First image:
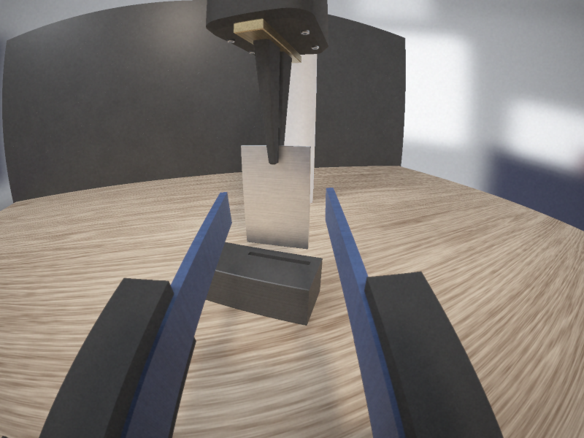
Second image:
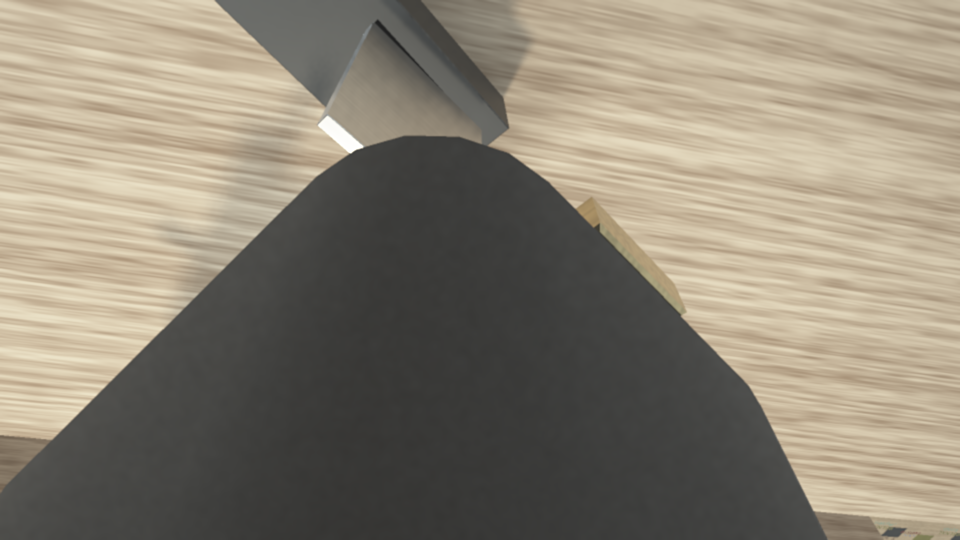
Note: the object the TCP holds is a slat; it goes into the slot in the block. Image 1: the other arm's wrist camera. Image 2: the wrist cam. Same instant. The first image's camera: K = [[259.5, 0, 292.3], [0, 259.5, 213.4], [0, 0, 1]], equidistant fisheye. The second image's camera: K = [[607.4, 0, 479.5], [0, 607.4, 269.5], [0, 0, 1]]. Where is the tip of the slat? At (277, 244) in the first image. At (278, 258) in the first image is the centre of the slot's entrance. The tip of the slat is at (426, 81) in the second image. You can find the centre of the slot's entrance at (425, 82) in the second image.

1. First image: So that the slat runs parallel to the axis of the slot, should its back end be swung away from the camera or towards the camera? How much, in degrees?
1° away
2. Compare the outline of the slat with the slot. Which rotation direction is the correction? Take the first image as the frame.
Clockwise
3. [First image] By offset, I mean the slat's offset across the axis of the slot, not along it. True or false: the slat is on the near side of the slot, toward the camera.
False
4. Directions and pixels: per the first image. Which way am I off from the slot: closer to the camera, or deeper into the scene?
Deeper into the scene.
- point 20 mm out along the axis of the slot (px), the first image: (278, 233)
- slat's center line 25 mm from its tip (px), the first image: (276, 212)
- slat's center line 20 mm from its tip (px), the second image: (422, 105)
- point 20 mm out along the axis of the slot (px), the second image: (422, 103)
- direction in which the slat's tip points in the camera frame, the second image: [-0.01, -0.59, 0.81]
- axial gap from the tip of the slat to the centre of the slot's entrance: 10 mm
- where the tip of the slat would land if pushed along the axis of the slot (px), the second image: (427, 72)
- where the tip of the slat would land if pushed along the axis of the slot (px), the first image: (277, 256)
